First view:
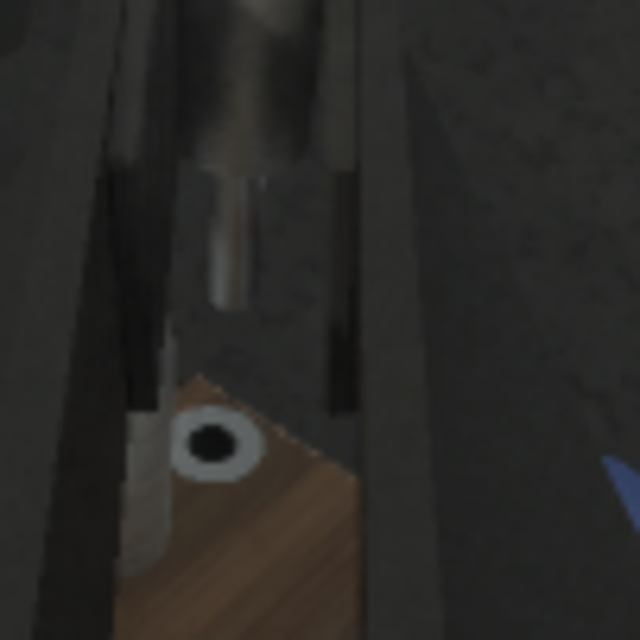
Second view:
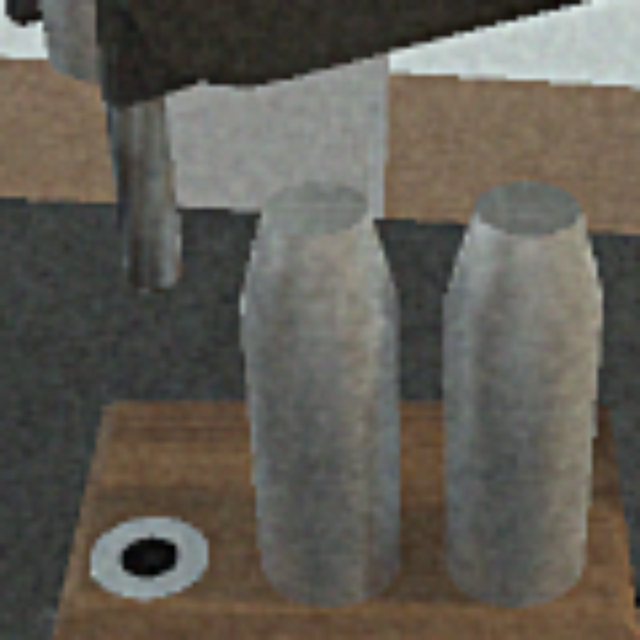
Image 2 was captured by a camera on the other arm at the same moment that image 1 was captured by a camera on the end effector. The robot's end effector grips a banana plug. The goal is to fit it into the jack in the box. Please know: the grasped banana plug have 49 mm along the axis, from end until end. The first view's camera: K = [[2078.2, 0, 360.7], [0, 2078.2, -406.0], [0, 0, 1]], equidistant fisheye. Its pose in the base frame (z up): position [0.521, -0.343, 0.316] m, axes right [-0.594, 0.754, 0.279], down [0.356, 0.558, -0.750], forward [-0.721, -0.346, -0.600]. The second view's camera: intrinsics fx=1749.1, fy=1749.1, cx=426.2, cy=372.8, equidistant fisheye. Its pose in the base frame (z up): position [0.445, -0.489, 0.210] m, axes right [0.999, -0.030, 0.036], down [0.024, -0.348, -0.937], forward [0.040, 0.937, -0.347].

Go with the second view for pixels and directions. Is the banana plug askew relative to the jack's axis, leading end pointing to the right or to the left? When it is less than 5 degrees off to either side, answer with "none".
none
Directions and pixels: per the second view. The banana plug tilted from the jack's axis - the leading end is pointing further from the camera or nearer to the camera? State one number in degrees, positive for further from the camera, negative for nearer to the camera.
0
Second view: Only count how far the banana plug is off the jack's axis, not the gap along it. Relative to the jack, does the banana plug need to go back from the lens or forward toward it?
Forward toward the lens, 2.4 mm.
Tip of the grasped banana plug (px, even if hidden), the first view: (231, 297)
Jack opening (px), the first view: (212, 444)
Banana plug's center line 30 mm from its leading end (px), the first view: (250, 7)
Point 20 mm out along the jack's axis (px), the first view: (220, 292)
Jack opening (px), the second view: (149, 557)
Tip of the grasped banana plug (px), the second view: (155, 280)
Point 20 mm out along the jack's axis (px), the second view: (121, 342)
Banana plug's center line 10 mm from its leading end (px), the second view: (140, 154)
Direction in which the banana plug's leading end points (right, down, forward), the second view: [0.01, 0.80, 0.60]
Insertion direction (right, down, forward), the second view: [0.00, 0.80, 0.60]
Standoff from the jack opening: 0.0232 m
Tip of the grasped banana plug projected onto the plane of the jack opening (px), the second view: (183, 532)
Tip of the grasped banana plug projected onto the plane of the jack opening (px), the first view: (220, 475)
